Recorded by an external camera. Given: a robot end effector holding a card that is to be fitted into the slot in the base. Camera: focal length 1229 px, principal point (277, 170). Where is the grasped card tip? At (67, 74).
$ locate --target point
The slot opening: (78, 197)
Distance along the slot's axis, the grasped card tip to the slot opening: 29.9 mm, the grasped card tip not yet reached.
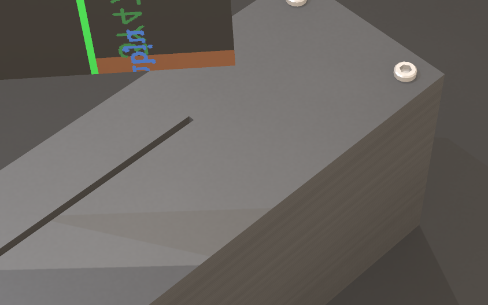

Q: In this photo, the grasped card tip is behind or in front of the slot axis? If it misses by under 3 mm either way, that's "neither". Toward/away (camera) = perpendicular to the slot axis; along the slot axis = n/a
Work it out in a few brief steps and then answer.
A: Tip at (67, 74), slot at (78, 197)
Gap along the axis ≈ 29.9 mm
Pushed straight in, it lands at (87, 191)
Its miss has a component of 4.7 px away from the viewer
Scale that way ≈ 4.34 px/mm
Offset = 4.7 / 4.34 = 1.1 mm
Answer: neither

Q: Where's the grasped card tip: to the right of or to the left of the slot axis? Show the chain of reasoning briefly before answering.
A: Tip at (67, 74), slot at (78, 197)
Gap along the axis ≈ 29.9 mm
Pushed straight in, it lands at (87, 191)
Its miss has a component of 9.4 px to the right
Scale that way ≈ 5.66 px/mm
Offset = 9.4 / 5.66 = 1.7 mm
Answer: Right

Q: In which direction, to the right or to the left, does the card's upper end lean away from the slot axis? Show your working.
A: Tip at (67, 74)
10 mm back along its center line: (57, 30)
If it were straight, that would be at (59, 29)
The difference has a component of 2.6 px to the left
At about 6.56 px/mm, that's 2.6 / 6.56 = 0.4 mm
Its upper end leans asin(0.4 / 10) = 2° that way, so its tip points to the right
Answer: Left

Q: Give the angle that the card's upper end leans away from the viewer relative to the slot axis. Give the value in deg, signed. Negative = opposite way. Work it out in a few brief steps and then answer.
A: Tip at (67, 74)
10 mm back along its center line: (57, 30)
If it were straight, that would be at (59, 29)
The difference has a component of 0.5 px toward the viewer
At about 4.49 px/mm, that's 0.5 / 4.49 = 0.1 mm
Its upper end leans asin(0.1 / 10) = 1° that way, so its tip points away from the viewer
Answer: -1

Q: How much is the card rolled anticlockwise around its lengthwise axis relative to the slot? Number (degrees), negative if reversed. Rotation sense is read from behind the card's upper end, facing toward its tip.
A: -41
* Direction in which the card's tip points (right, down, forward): [0.02, 0.62, 0.78]
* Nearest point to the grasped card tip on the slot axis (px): (57, 81)
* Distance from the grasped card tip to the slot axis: 2.0 mm
